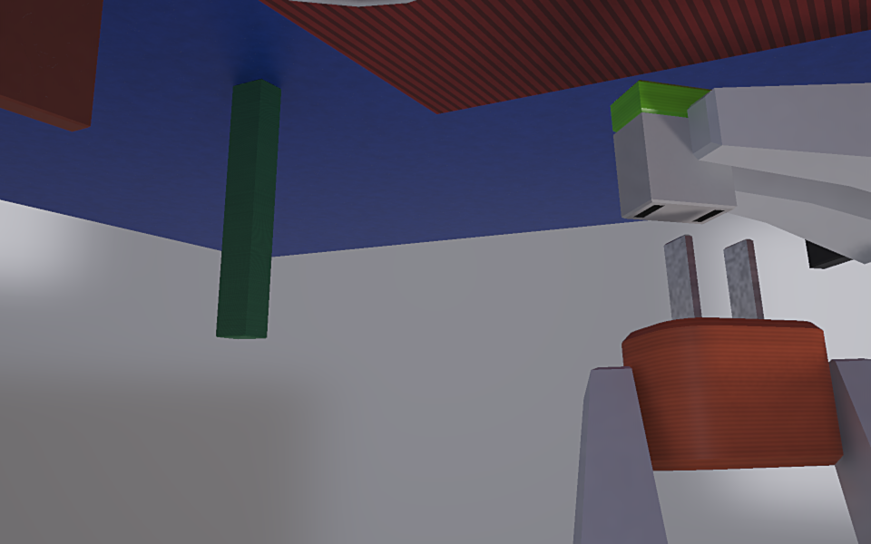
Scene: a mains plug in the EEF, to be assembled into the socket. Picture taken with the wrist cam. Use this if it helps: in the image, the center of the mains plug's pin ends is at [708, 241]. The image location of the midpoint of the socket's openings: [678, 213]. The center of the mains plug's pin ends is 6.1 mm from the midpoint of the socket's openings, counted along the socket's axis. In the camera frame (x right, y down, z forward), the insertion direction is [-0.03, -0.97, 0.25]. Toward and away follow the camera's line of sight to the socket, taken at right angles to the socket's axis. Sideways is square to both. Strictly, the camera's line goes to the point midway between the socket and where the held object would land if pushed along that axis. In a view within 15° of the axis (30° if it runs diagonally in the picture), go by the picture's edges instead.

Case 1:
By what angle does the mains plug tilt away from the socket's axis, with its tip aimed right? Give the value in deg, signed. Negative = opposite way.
0.2
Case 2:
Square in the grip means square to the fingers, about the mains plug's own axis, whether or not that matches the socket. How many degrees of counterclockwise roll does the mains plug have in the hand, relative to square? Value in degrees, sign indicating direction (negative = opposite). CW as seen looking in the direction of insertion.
-19.5
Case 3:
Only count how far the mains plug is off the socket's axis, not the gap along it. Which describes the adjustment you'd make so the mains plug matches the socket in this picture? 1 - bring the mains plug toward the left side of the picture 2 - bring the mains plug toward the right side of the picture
1
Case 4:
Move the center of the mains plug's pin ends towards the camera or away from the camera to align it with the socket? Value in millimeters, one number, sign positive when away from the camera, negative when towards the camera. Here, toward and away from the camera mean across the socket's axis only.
1
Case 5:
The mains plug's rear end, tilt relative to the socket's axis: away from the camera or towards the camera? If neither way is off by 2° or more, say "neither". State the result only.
neither
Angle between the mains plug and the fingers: 21.5°
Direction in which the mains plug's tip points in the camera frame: [-0.03, -0.97, 0.25]
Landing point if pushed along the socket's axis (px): [703, 209]
